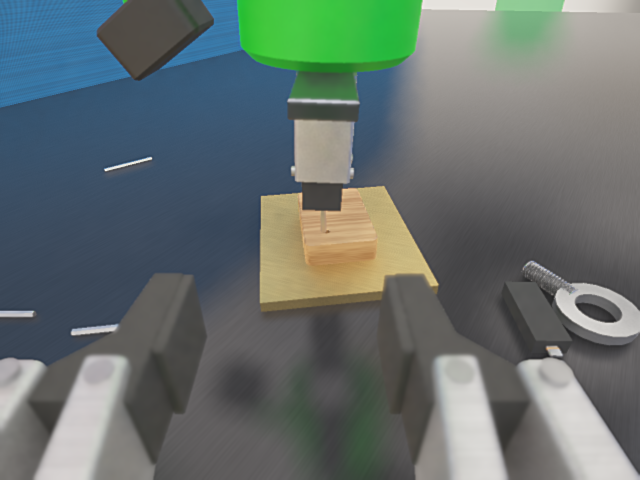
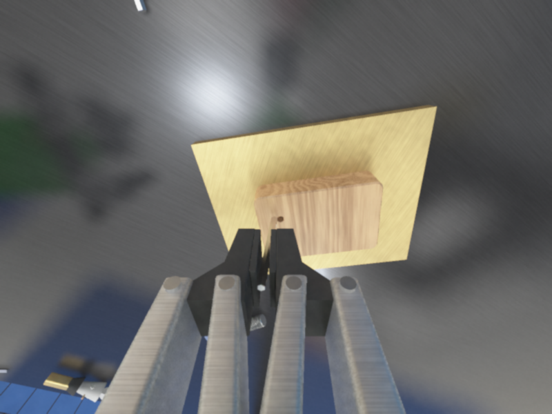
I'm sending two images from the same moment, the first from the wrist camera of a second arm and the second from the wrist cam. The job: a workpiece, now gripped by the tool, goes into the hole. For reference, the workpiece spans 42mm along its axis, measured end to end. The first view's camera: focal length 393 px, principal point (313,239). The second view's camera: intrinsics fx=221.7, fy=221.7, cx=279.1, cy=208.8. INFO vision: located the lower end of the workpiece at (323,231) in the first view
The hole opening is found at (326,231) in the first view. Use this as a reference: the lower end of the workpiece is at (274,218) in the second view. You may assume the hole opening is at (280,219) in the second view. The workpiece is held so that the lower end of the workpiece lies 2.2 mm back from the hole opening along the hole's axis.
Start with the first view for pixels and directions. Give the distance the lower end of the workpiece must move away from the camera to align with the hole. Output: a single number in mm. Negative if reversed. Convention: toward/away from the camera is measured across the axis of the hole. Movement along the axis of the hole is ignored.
3.0
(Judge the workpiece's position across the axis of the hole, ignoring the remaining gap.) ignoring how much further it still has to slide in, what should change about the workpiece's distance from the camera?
make it farther
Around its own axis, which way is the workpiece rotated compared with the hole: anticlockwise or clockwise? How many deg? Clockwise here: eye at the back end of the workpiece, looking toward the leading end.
Can't tell exactly from this view: somewhere between 36° clockwise and 4° anticlockwise. I'd look again from closer, or from another side.
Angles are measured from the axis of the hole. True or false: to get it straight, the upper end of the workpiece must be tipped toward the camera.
False
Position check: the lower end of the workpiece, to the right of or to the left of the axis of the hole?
Left
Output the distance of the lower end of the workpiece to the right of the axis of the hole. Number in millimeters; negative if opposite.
-1.8
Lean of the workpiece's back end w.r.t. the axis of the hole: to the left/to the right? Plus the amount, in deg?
1° left
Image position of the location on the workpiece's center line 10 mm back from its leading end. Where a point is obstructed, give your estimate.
(323,217)
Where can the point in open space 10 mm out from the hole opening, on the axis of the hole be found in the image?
(326,216)
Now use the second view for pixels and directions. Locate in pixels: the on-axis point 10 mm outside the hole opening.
(280,231)
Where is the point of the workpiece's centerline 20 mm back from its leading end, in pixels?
(269,244)
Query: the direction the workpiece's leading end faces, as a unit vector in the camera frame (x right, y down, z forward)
[0.09, -0.51, 0.86]
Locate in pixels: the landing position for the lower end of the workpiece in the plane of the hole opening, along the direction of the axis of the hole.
(274,216)
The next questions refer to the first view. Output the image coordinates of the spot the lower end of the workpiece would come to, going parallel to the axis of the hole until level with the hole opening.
(323,234)
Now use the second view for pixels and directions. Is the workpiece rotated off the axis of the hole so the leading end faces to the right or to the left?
Right
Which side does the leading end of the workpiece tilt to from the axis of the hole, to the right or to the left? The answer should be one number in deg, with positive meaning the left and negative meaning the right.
-5
